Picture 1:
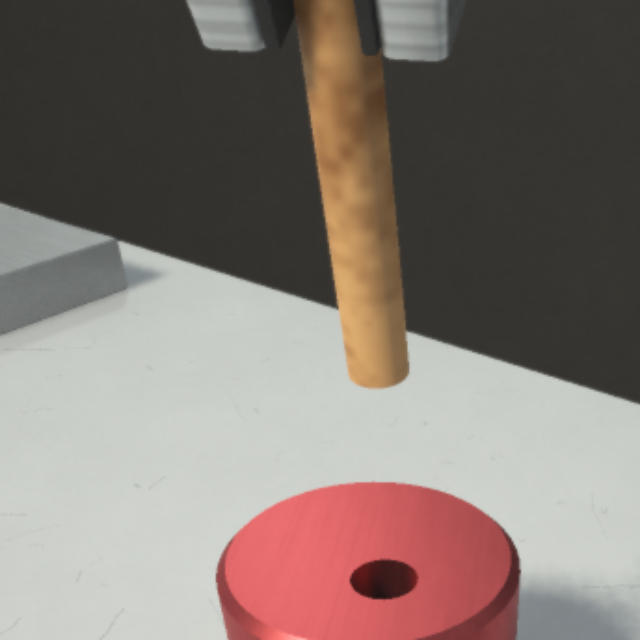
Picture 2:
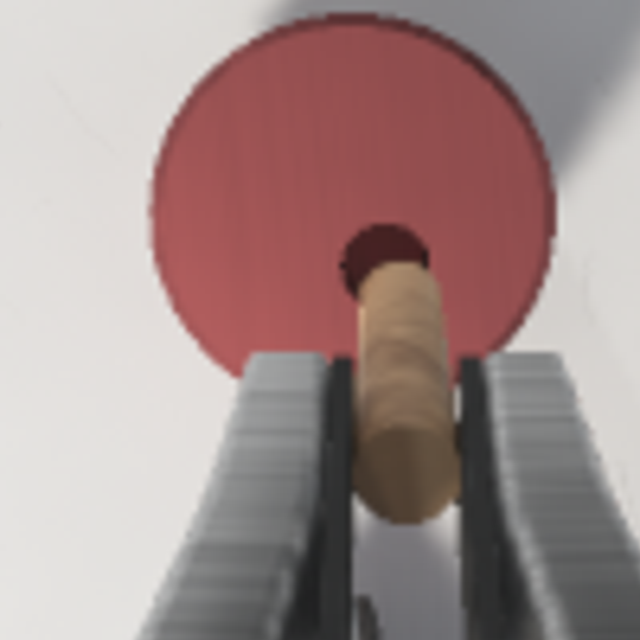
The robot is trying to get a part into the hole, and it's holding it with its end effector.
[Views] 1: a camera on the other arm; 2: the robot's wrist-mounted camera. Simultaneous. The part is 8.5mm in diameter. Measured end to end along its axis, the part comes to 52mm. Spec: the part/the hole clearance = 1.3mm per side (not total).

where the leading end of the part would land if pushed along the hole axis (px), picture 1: [390, 579]
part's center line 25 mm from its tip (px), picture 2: [403, 371]
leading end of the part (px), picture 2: [400, 300]
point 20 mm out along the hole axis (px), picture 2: [388, 284]
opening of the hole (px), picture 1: [384, 579]
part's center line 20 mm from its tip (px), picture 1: [361, 224]
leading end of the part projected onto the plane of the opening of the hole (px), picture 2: [394, 266]
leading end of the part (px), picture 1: [378, 371]
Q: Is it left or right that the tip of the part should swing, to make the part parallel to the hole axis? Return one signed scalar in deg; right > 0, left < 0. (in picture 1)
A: -3
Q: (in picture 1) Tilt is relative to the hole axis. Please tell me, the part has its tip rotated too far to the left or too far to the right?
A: Too far to the right.
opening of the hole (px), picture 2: [385, 266]
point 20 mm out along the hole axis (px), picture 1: [377, 470]
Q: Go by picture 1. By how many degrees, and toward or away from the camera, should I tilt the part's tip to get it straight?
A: 8 degrees, toward the camera.
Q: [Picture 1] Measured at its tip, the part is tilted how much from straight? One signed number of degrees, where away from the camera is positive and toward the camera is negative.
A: +8°
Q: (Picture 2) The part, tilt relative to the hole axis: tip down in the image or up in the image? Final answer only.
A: up
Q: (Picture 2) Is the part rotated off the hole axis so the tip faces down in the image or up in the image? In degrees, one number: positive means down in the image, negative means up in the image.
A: -8
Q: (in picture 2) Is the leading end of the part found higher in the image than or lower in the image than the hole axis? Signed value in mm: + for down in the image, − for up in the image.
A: -0.1
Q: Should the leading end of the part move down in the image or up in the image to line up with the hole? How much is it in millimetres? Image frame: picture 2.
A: down, 0.1 mm
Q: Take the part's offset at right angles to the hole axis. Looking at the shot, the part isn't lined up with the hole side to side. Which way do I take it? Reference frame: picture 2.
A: Left
